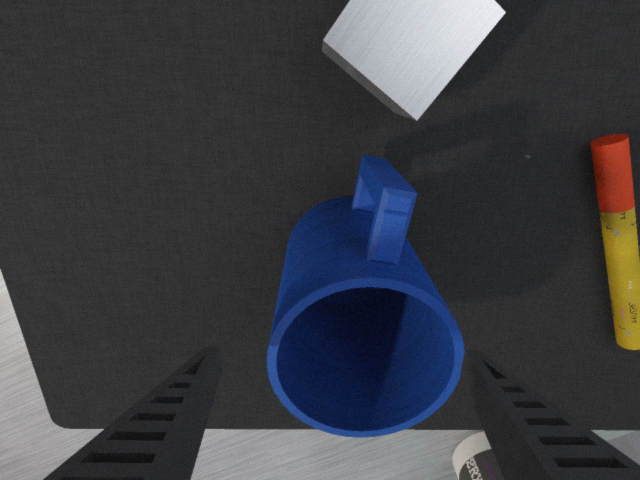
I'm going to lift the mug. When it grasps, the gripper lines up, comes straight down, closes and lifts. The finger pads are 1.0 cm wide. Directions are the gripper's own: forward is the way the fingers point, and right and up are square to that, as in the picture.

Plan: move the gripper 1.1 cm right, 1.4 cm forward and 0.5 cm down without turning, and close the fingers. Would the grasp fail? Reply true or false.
false

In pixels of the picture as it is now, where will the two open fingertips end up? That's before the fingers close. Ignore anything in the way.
(259, 345) and (474, 348)

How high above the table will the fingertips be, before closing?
9.8 cm

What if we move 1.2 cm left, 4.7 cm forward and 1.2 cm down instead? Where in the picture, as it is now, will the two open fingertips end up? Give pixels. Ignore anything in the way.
(221, 312) and (396, 314)

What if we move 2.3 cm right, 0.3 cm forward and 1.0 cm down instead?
(291, 377) and (520, 380)
